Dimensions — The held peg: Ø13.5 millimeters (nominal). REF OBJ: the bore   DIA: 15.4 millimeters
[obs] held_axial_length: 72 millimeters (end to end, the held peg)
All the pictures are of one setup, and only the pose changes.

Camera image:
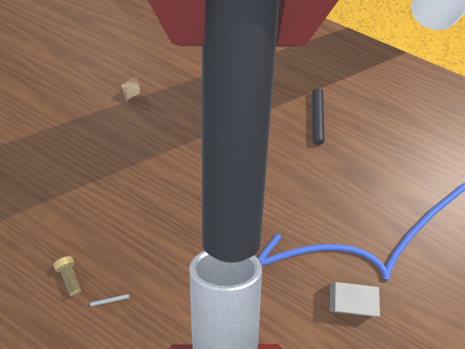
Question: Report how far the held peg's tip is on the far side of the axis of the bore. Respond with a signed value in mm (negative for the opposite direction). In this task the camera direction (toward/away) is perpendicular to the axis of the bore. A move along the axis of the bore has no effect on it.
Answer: -8.1
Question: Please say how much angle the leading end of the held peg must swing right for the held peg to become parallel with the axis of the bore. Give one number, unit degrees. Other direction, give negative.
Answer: 1
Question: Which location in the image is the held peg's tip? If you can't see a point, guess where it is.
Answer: (230,249)
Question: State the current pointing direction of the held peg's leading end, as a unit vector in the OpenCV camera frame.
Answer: [-0.03, 0.92, 0.39]

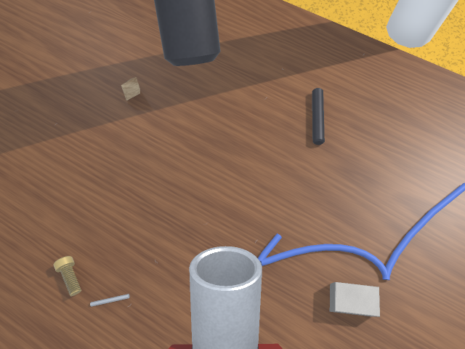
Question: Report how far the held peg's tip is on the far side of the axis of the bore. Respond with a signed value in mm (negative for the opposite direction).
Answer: 11.7
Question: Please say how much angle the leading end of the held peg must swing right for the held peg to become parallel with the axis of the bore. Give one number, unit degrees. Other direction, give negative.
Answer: -7
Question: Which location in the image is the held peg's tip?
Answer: (193,62)
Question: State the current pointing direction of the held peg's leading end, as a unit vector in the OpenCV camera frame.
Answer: [0.11, 0.91, 0.39]

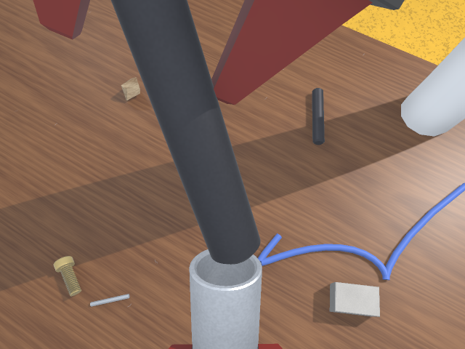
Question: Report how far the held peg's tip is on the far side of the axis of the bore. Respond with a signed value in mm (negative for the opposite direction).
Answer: 0.1
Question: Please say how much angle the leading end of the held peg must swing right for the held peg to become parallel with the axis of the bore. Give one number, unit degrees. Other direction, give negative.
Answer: -17
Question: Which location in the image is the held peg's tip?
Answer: (236,251)
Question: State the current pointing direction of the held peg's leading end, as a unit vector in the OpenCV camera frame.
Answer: [0.27, 0.86, 0.42]

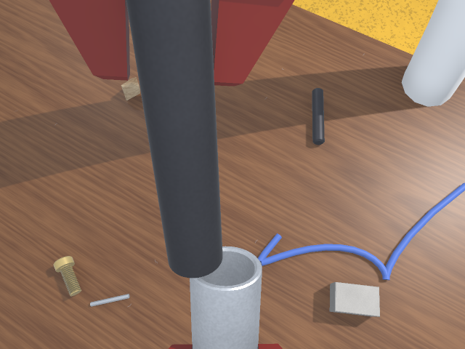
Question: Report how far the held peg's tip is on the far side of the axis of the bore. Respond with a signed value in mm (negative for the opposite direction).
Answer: -3.2
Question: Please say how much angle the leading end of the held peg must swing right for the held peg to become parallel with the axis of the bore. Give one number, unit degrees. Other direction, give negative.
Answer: -3
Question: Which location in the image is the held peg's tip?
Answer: (196,262)
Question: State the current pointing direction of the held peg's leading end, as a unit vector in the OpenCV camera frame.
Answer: [0.02, 0.85, 0.53]

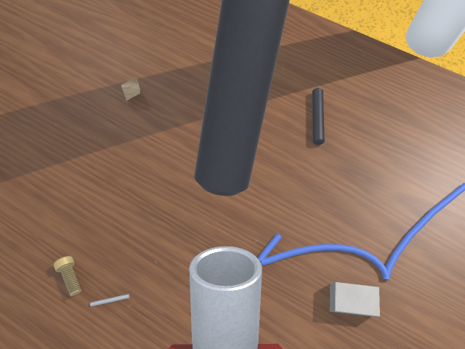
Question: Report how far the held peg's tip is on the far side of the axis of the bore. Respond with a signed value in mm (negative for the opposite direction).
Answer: 1.6
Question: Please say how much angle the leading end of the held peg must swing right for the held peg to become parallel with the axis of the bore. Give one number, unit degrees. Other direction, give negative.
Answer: 10
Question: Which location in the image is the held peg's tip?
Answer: (220,186)
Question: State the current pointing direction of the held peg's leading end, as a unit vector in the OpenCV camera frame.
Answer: [-0.18, 0.91, 0.36]

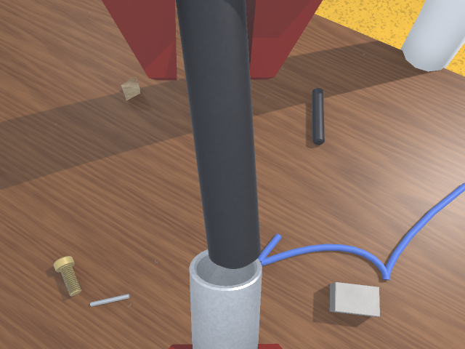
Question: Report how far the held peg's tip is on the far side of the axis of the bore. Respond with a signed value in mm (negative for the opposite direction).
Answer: -0.6
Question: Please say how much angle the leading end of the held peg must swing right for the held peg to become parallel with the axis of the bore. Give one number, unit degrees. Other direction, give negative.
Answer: -5
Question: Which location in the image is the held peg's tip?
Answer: (235,257)
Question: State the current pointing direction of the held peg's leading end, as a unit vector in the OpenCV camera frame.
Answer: [0.08, 0.92, 0.38]

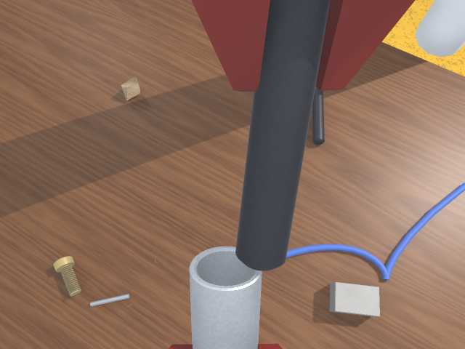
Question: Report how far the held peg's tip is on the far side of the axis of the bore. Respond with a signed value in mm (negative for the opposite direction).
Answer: 2.2
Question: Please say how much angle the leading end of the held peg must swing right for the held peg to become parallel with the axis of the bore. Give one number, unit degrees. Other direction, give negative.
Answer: 5
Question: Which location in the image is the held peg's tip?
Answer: (259,259)
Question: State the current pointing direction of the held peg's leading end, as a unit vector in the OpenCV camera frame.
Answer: [-0.10, 0.94, 0.34]

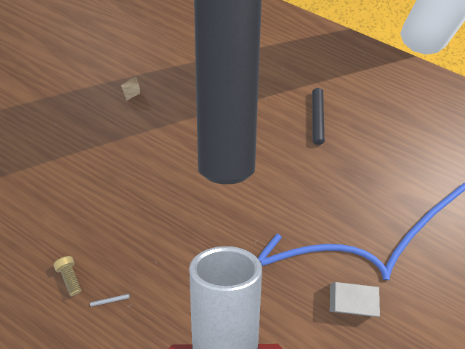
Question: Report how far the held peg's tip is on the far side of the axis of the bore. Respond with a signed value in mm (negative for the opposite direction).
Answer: 0.0
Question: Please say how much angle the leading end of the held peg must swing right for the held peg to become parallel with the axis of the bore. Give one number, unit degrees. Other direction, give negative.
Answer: 0
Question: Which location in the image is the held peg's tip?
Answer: (226,176)
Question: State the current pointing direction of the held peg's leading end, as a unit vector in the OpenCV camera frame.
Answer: [-0.01, 0.93, 0.36]
